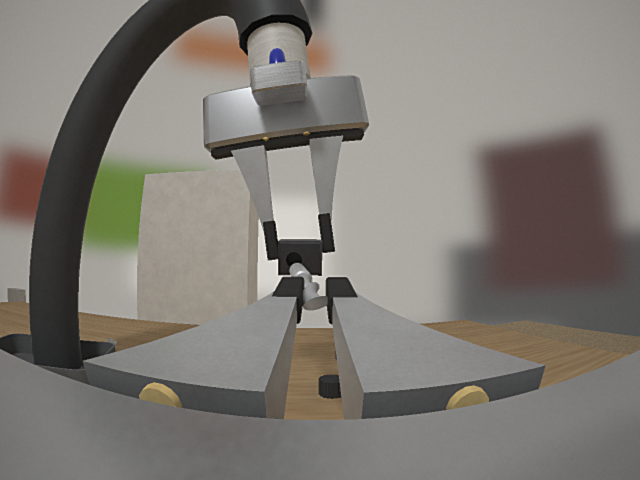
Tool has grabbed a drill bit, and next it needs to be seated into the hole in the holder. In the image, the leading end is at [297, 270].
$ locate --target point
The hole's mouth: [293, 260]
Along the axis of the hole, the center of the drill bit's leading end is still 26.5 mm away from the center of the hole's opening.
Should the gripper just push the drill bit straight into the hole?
Not yet. Swing the drill bit's rear end 6.5° left and 2.4° toward the bottom of the picture, pivoting on its leading end. Move the drill bit 3.5 mm left and 3.6 mm toward the top of the picture. Then slide it straight in.
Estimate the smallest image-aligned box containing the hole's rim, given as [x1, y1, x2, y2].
[285, 252, 301, 267]
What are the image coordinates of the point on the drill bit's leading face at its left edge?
[290, 270]
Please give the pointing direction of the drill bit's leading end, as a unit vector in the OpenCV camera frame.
[-0.16, -0.04, 0.99]
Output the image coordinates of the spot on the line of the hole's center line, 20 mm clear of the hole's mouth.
[292, 263]
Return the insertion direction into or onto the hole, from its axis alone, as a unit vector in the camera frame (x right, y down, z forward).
[-0.05, -0.08, 1.00]
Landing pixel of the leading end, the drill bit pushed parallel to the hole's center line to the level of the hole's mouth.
[298, 264]
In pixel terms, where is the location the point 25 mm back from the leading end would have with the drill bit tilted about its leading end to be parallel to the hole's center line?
[295, 277]
